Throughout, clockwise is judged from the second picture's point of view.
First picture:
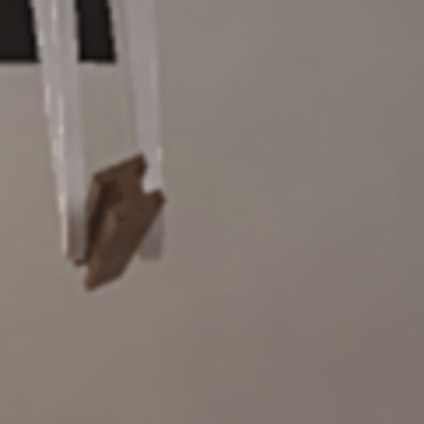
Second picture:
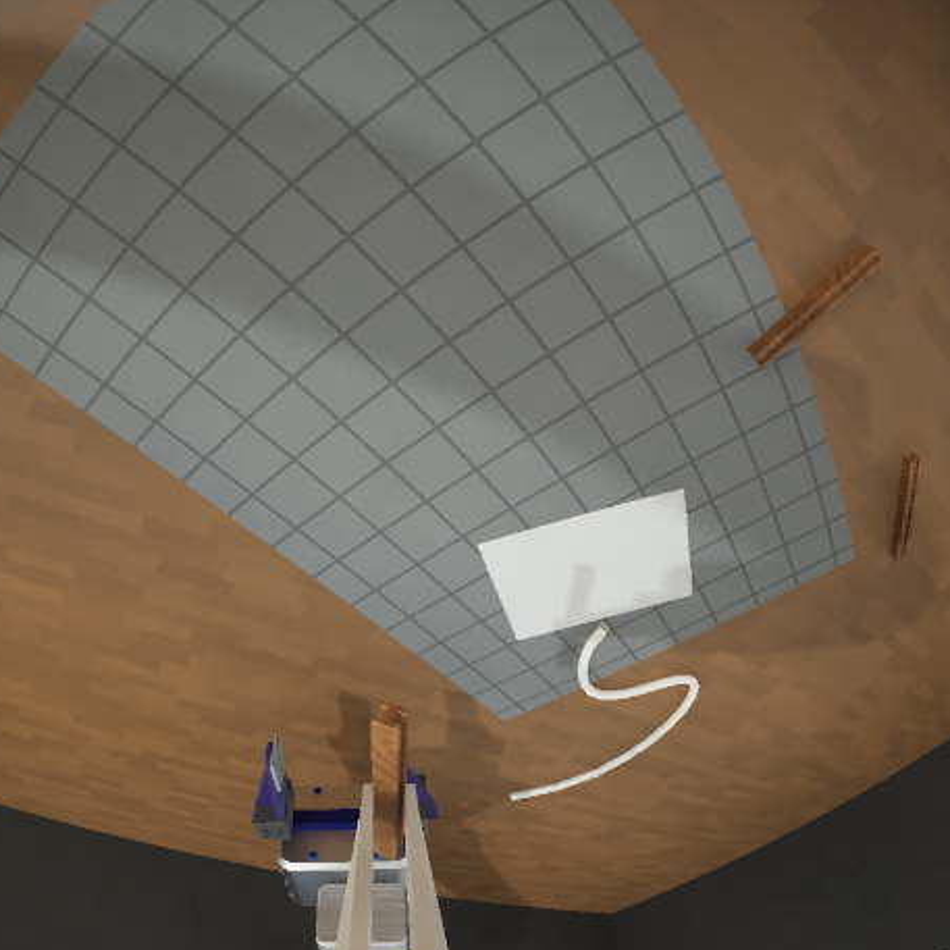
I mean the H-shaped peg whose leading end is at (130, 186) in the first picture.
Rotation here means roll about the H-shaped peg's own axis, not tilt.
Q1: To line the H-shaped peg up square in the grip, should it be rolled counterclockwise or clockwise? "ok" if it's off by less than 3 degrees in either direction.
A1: counterclockwise
